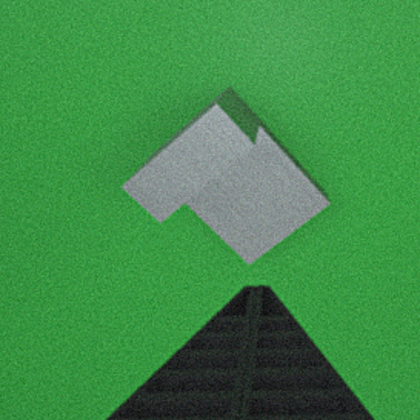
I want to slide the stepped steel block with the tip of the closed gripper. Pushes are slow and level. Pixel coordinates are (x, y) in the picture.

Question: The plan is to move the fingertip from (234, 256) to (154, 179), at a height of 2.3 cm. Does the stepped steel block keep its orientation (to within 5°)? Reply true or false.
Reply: false
